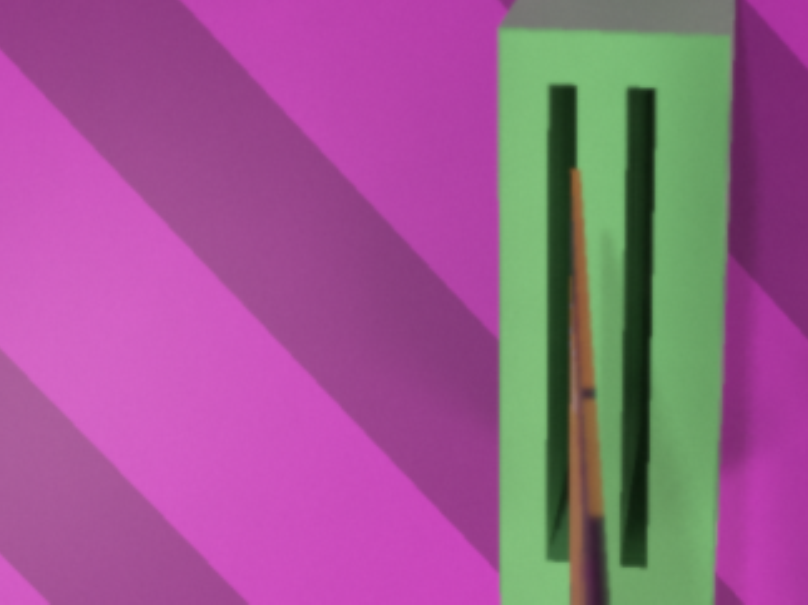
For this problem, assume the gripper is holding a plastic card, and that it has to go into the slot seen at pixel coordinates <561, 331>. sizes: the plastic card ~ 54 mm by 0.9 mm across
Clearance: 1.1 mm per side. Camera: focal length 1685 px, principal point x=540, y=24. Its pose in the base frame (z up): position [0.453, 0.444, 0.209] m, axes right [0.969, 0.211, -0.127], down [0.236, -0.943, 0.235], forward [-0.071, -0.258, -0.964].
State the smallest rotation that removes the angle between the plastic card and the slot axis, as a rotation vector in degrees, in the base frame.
[1, -7, 0]
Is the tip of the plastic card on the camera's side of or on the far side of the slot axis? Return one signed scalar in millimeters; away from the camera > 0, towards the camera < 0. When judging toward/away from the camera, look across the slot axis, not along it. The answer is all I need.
+1.8
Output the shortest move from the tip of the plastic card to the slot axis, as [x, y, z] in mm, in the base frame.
[-3.7, 1.8, 0.0]
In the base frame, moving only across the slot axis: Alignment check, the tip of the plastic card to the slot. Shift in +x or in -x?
-x
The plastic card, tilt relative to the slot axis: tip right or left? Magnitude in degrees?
7 degrees left
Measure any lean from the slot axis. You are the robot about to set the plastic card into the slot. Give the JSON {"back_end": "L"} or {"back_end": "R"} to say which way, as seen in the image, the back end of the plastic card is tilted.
{"back_end": "R"}
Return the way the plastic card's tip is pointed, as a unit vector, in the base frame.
[-0.13, -0.01, -0.99]
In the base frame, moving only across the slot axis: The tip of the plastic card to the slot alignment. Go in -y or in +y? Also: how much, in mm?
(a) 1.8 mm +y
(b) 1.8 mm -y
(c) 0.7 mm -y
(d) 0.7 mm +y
a
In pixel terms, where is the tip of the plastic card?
x=574, y=423
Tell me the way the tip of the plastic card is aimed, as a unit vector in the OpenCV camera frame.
[0.00, -0.25, 0.97]
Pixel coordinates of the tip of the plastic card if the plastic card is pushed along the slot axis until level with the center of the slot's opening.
x=590, y=355
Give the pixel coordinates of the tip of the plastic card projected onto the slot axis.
x=542, y=397
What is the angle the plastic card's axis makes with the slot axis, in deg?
7
